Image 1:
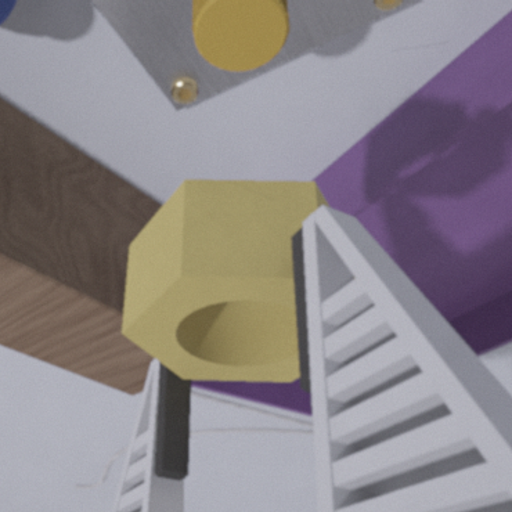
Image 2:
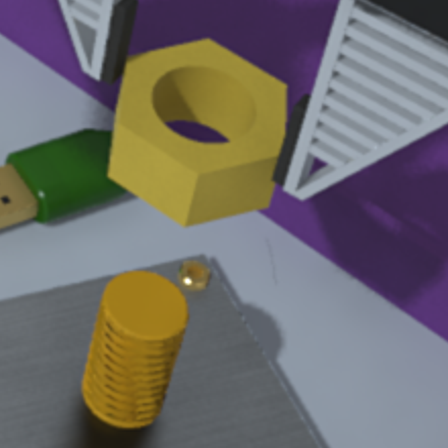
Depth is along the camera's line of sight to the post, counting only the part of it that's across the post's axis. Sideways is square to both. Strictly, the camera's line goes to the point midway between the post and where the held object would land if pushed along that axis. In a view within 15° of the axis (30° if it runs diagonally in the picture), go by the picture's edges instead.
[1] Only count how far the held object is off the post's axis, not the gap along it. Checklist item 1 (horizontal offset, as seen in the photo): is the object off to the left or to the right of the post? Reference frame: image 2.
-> Right
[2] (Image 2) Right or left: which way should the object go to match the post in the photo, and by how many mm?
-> Left, 0.8 mm
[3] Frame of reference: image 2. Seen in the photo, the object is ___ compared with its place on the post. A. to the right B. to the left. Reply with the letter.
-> A
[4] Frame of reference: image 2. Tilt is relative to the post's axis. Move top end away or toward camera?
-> away
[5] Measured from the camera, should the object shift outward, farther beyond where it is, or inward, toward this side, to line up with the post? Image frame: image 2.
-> Outward
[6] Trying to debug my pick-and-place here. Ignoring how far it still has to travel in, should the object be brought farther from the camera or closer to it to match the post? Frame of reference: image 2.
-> Farther
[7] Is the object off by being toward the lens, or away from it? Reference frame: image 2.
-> Toward the lens, 1.5 mm.
